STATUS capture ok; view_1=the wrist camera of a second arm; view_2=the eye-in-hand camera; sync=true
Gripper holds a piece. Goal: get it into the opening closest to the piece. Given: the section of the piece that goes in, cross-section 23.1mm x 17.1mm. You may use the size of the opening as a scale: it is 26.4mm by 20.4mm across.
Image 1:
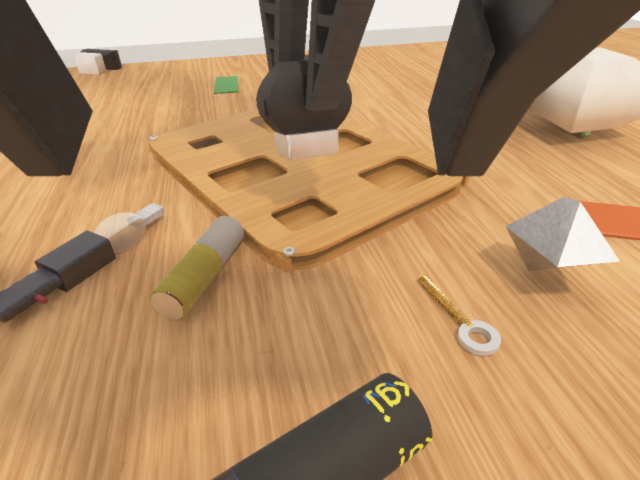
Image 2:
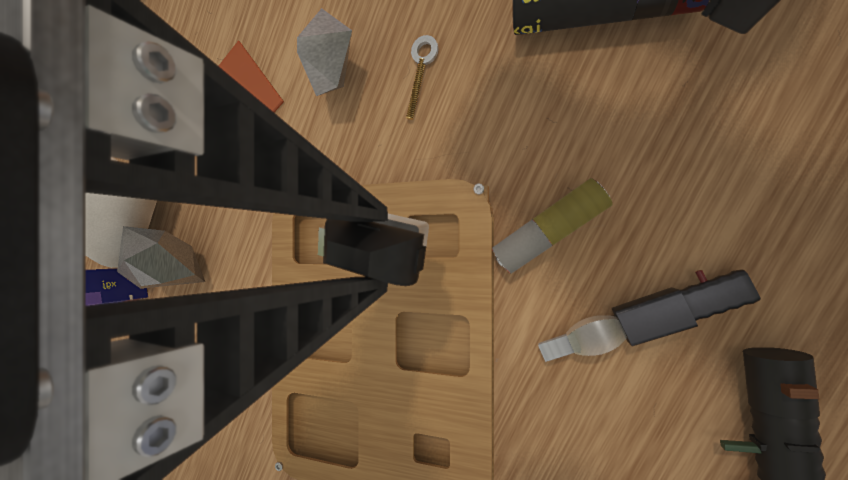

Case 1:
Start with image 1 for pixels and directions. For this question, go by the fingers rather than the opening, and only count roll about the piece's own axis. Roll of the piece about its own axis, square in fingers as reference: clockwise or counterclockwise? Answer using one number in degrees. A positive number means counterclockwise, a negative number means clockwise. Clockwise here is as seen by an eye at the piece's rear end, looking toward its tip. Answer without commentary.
-13.6

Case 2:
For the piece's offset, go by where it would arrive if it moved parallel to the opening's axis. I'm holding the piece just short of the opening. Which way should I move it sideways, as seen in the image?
Left.

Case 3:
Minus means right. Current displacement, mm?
-2.3 mm

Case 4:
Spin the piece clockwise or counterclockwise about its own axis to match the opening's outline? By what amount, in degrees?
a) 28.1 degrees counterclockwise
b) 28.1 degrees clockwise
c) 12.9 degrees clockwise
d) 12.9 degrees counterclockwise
d

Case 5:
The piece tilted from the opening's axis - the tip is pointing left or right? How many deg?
Right, 1.6 degrees

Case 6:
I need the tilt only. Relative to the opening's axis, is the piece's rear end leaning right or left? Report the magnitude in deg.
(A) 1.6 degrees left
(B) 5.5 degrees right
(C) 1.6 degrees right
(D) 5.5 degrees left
A

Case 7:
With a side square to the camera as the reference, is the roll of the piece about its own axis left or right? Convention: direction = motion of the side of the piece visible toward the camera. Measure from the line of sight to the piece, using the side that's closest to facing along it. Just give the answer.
Right

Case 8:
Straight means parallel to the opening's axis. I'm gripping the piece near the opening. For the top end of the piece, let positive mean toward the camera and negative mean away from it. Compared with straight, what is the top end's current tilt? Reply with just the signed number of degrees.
-13.6

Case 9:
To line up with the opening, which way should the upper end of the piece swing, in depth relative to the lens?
Toward the lens

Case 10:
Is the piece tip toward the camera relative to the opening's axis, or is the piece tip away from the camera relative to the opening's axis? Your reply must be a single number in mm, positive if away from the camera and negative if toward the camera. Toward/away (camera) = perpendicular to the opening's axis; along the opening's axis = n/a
+3.3

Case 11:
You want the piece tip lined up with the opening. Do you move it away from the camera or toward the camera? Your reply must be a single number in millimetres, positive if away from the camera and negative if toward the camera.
-3.3
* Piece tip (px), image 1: [307, 154]
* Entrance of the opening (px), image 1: [304, 212]
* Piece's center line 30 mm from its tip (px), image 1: [302, 79]
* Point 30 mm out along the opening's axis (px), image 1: [301, 151]
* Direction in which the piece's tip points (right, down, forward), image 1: [0.05, 0.92, 0.38]
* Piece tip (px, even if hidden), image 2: [402, 237]
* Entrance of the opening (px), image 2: [431, 236]
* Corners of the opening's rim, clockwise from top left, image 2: [405, 215], [458, 213], [458, 257], [405, 257]
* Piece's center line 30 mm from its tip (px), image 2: [359, 253]
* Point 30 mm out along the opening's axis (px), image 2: [408, 233]
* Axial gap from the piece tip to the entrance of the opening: 27.2 mm
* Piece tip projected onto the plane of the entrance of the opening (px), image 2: [423, 238]
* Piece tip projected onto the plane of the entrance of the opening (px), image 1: [309, 208]

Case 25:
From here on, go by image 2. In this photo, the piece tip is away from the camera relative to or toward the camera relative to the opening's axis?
Away

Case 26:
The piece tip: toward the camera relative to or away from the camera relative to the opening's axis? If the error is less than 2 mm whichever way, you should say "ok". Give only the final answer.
Away

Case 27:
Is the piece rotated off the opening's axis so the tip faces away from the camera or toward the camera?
Toward

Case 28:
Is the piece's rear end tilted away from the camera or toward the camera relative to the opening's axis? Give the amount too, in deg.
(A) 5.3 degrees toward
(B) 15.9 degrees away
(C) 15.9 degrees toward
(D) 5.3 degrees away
D
